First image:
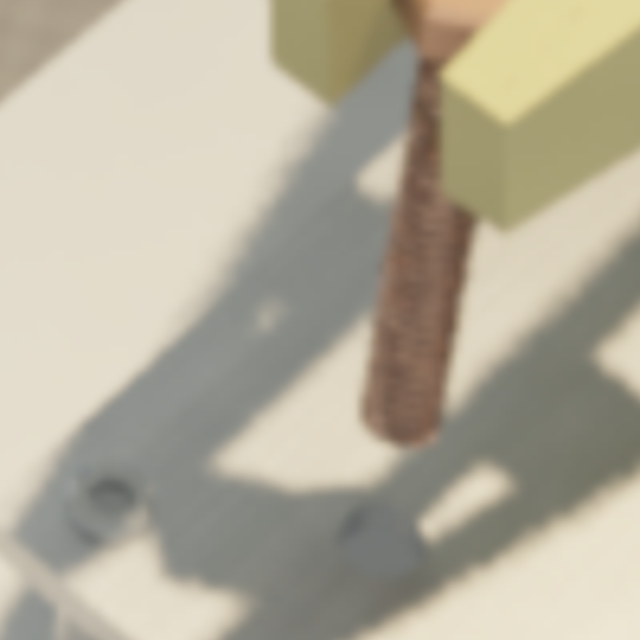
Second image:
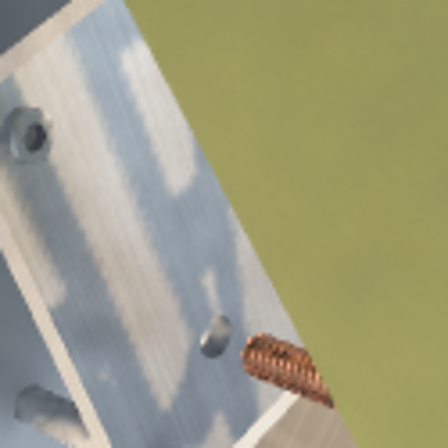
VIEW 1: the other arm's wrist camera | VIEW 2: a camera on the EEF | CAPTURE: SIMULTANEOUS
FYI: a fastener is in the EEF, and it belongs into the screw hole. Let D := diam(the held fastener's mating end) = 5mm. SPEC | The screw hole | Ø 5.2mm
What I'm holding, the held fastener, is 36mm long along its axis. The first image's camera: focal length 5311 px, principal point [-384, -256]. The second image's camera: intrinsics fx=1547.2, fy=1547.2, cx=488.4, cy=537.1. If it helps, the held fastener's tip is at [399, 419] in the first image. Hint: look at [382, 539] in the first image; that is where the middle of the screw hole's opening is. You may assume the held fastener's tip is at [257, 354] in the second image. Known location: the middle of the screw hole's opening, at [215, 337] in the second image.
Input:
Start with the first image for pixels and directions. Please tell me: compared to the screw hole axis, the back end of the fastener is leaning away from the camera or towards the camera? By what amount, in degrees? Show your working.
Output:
If it were straight, the fastener would be seen about 34° from end-on
It's seen about 42° from end-on
Its back end leans 42 - 34 = 8° away from the camera, so its tip points towards the camera
Answer: away, 8°

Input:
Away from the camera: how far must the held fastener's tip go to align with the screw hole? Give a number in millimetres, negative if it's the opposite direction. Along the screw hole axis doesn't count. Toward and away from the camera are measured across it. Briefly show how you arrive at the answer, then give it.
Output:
The first image: tip at [399, 419], screw hole at [382, 539]
The second image: tip at [257, 354], screw hole at [215, 337]
Let g be the gap along the axis, d the offset away from the first image's camera, and s the offset to the right in the first image
s ≈ -0.2 mm
In the first image it looks 7.0 mm out along the axis: 0.55 g + 0.84 d = 7.0
In the second image it looks 4.8 mm out along the axis: 0.79 g - 0.61 d + 0.04 s = 4.8
Solving: g = 8.3 mm, d = 2.9 mm
Answer: -2.9
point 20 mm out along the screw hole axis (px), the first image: [416, 346]
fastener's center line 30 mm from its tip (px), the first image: [464, 52]
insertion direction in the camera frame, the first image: [0.01, 0.65, 0.76]
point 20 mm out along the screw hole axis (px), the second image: [354, 393]
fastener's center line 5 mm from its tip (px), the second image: [288, 366]
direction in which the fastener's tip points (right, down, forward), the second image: [-0.76, -0.33, 0.56]
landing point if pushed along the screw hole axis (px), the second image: [200, 331]
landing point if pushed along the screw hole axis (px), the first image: [385, 498]
